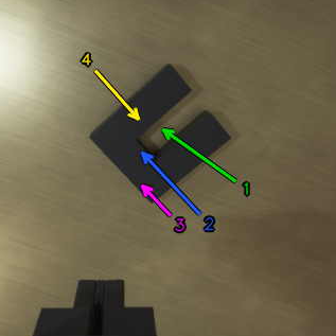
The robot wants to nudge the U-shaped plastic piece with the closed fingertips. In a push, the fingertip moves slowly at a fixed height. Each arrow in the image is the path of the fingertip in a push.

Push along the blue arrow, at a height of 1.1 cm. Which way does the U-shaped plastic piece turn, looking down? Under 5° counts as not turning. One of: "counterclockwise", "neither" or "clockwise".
clockwise
